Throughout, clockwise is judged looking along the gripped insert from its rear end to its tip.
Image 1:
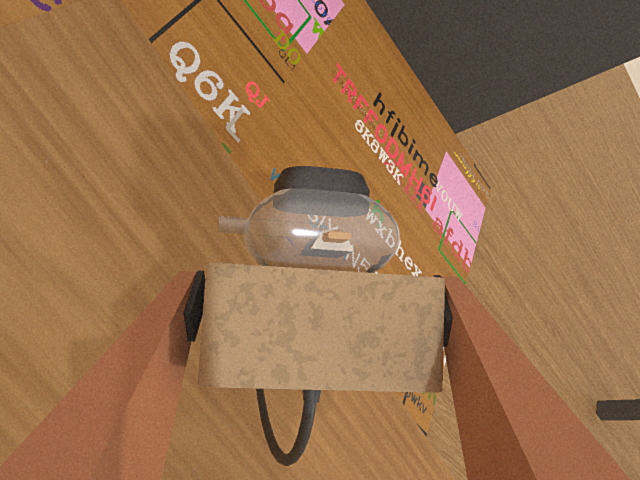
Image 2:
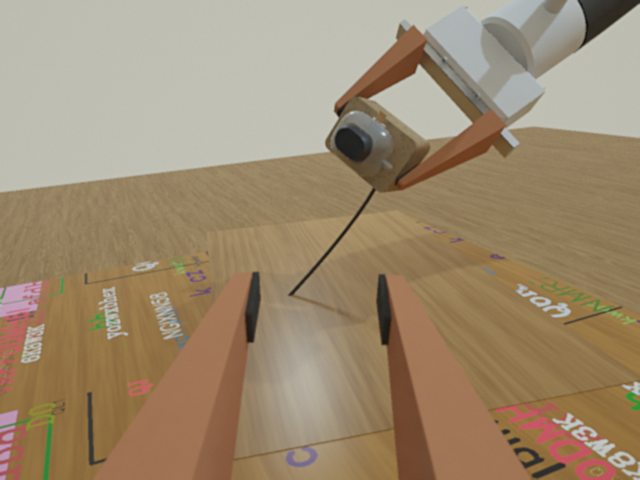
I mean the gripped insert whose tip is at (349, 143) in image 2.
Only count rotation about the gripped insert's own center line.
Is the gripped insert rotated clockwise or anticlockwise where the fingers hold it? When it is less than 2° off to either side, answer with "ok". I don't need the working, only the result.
Clockwise
